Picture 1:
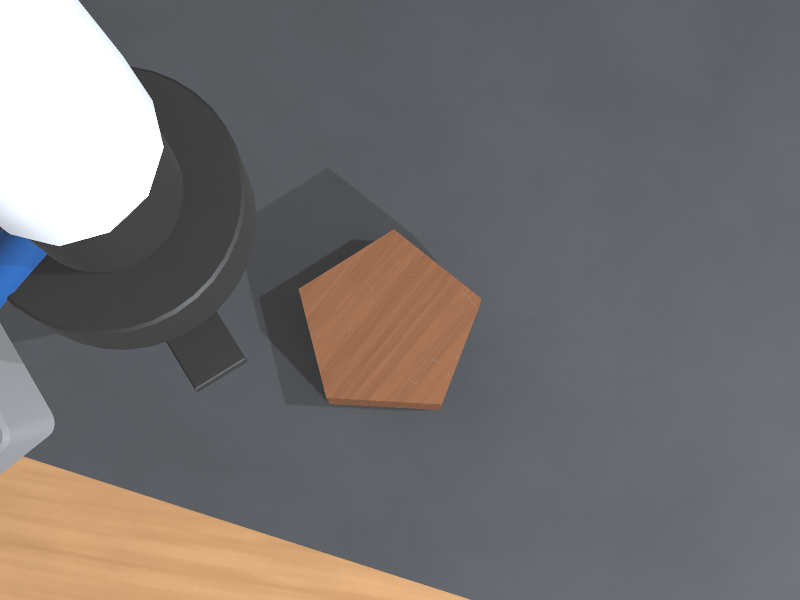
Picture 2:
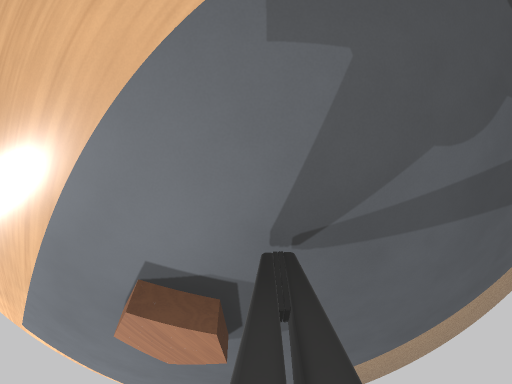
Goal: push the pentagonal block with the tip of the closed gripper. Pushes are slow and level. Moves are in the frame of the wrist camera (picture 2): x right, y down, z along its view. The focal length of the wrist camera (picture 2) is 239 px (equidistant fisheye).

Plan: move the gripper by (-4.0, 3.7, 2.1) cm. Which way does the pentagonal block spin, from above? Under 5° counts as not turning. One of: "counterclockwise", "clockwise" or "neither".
neither
